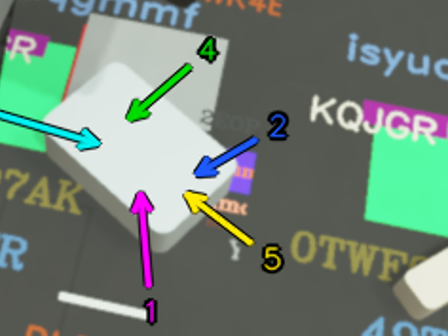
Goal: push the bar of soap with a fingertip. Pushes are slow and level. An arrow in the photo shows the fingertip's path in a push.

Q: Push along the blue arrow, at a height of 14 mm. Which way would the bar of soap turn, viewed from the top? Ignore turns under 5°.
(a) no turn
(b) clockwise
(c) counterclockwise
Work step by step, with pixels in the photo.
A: The push goes from (254, 140) to (197, 173).
In the photo, it goes mostly left.
The center of mass is at (137, 156).
The push's line passes below the center of mass.
Pushing left, below the center of mass, turns it clockwise.
Answer: b
